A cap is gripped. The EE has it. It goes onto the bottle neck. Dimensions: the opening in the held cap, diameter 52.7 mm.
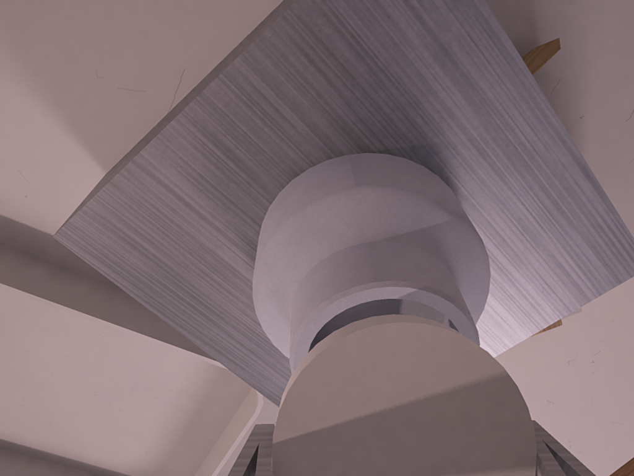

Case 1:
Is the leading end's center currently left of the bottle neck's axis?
Yes

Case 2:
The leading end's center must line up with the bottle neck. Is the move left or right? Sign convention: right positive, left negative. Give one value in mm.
0.9

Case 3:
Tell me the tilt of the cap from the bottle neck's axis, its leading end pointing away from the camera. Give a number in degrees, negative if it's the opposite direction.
30

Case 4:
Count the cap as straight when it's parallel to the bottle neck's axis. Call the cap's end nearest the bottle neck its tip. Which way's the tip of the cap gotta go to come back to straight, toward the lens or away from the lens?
Toward

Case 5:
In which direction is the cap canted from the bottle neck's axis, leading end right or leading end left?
Left

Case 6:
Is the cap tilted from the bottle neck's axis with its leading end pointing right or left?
Left

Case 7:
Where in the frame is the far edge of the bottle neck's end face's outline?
(397, 422)

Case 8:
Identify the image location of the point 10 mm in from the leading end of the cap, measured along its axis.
(403, 452)

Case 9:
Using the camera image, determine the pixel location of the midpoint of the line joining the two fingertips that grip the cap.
(395, 430)

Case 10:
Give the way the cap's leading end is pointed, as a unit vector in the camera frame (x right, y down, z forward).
[0.00, 0.00, 1.00]

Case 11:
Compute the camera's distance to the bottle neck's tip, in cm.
13.9 cm

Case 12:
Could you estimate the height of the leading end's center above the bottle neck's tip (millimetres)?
19.9 mm

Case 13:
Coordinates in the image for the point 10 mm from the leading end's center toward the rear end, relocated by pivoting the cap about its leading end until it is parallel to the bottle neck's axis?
(403, 472)

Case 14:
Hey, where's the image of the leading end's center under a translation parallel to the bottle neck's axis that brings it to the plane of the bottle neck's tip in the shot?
(383, 371)
